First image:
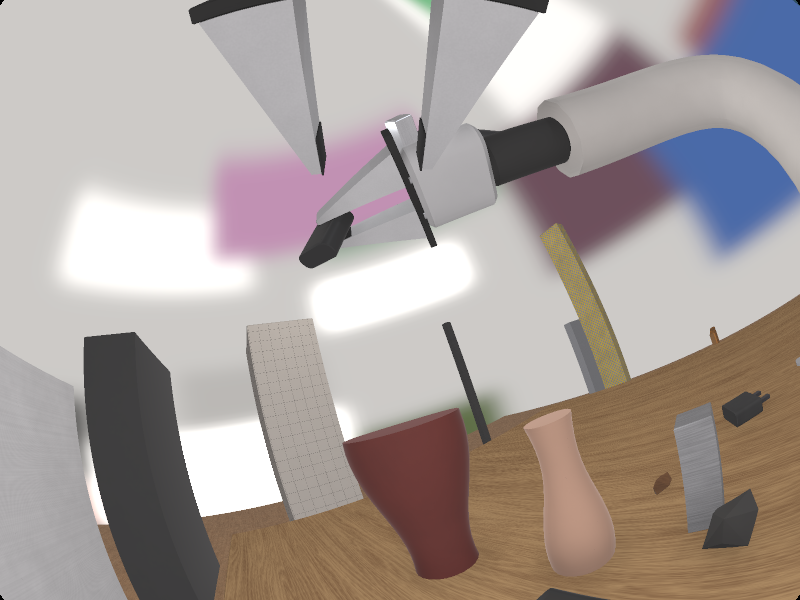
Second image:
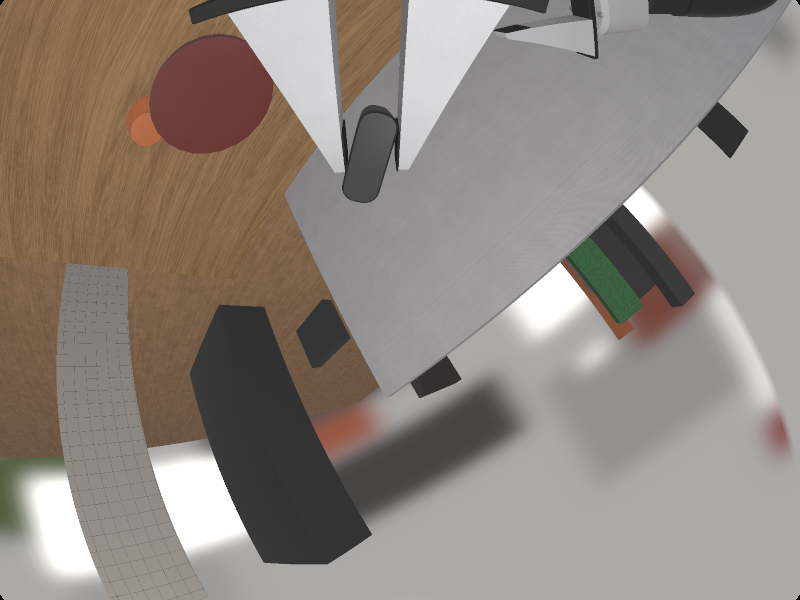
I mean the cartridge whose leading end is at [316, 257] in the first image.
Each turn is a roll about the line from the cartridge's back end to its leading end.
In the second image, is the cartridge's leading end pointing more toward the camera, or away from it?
Away
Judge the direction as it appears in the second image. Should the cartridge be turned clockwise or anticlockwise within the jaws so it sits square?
Anticlockwise
